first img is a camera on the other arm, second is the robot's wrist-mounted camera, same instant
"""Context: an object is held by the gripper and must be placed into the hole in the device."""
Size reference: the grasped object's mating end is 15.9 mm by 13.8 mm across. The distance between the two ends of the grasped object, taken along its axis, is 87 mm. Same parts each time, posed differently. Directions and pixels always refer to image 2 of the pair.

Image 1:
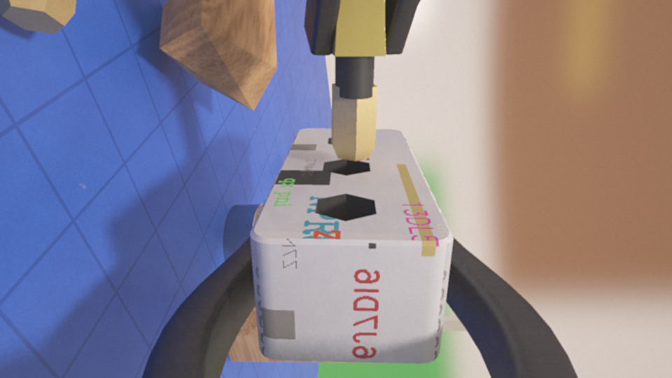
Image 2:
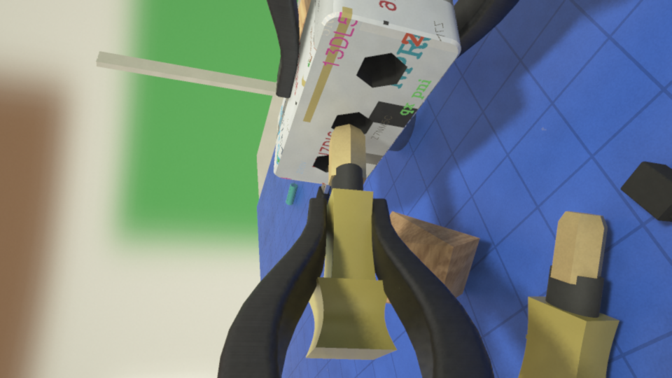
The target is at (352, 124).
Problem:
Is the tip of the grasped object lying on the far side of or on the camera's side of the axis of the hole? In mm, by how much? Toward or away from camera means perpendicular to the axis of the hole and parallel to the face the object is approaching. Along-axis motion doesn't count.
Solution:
0 mm
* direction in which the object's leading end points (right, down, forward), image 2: [0.01, -0.89, 0.46]

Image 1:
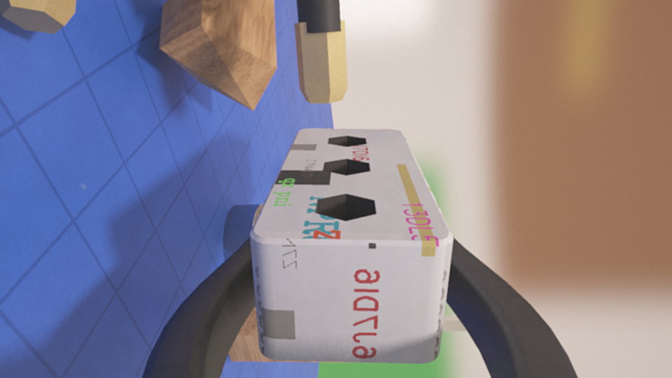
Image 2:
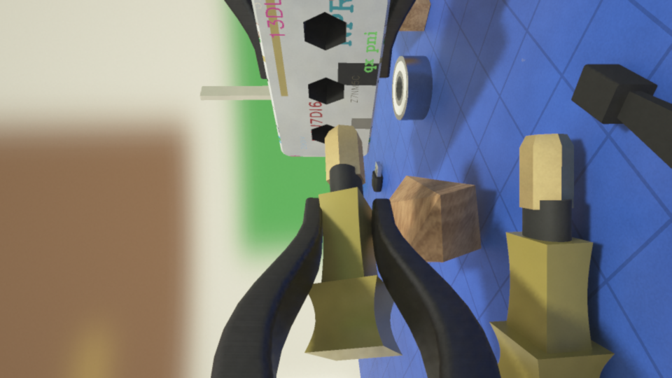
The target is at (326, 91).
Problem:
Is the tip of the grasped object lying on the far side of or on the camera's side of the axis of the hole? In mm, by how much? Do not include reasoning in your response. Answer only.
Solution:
camera's side, 1 mm
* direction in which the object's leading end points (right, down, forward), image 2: [-0.04, -0.89, 0.46]

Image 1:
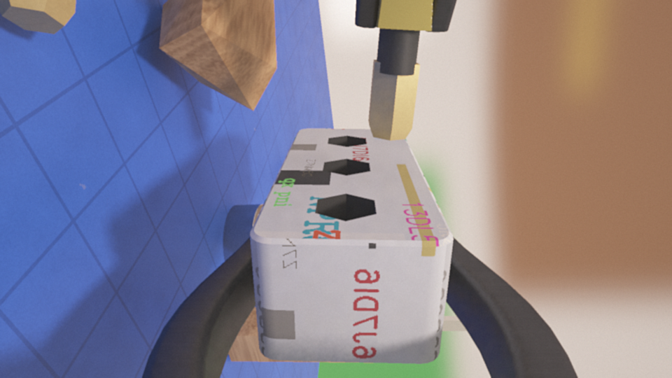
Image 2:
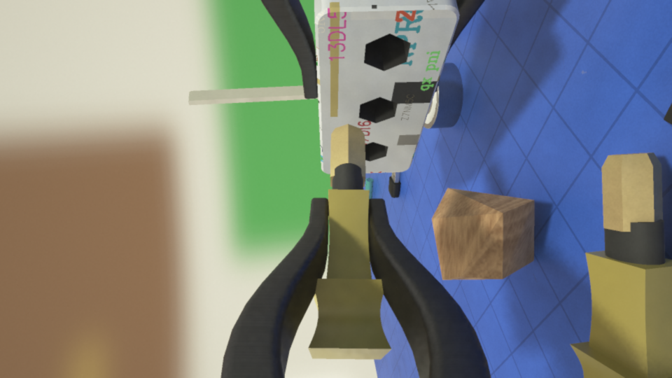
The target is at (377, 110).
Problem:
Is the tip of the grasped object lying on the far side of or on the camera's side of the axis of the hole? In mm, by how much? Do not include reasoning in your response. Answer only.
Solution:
camera's side, 2 mm
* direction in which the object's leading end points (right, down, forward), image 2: [0.01, -0.89, 0.46]

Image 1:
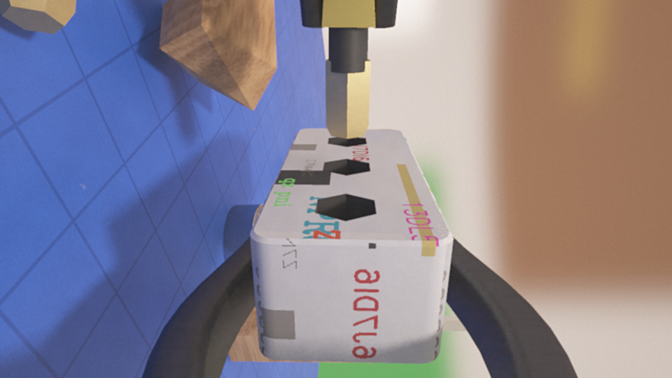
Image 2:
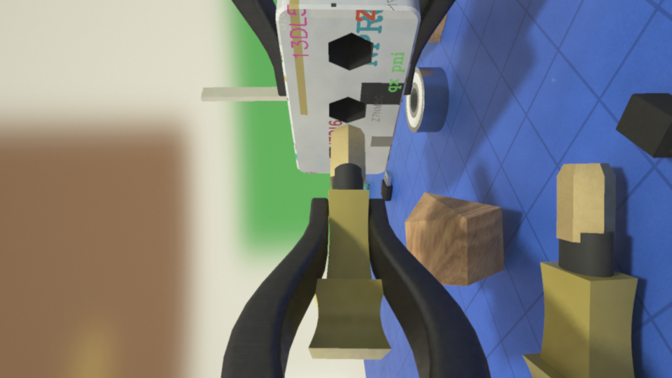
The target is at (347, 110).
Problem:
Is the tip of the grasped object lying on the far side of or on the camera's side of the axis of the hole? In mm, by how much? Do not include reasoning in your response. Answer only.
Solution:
0 mm
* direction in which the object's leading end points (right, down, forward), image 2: [0.01, -0.89, 0.46]

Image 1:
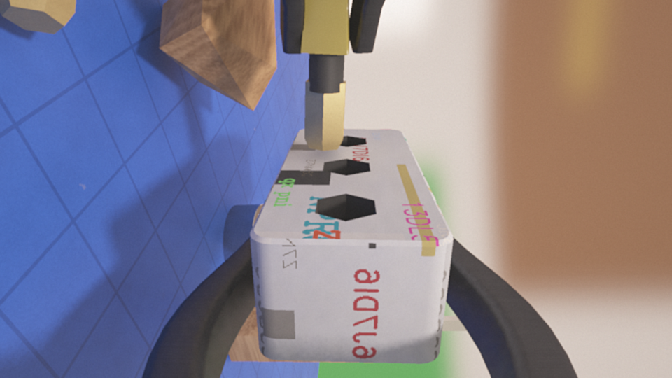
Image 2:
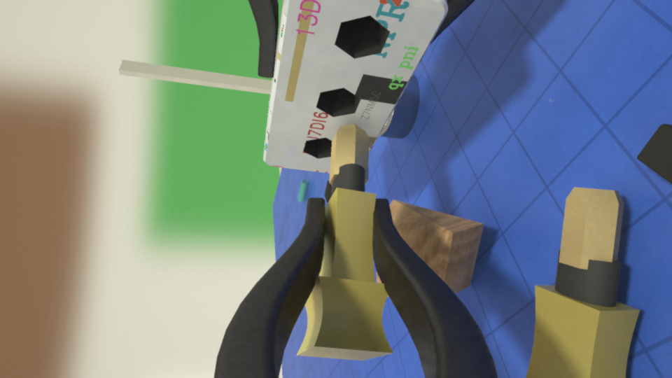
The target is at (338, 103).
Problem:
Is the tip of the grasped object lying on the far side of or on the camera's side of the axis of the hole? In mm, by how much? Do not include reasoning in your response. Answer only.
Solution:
far side, 15 mm
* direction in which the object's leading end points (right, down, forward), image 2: [0.05, -0.89, 0.45]

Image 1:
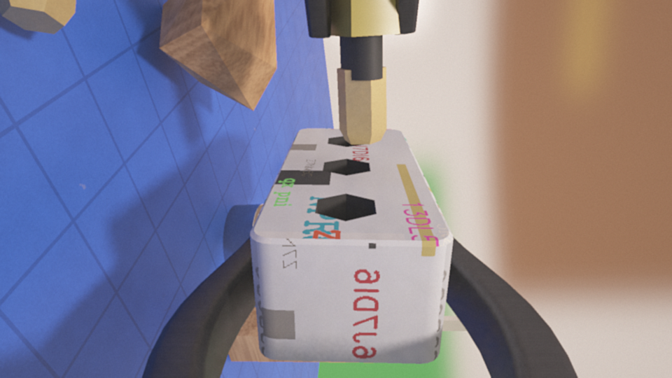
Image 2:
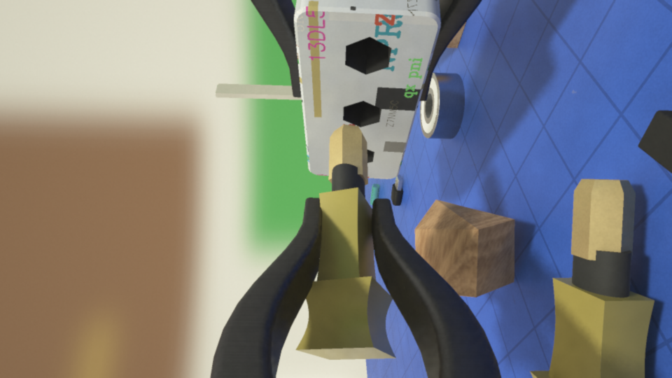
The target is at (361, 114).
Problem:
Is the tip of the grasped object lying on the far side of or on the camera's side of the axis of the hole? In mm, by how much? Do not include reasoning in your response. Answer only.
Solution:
far side, 1 mm
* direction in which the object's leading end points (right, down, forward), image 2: [0.01, -0.89, 0.46]
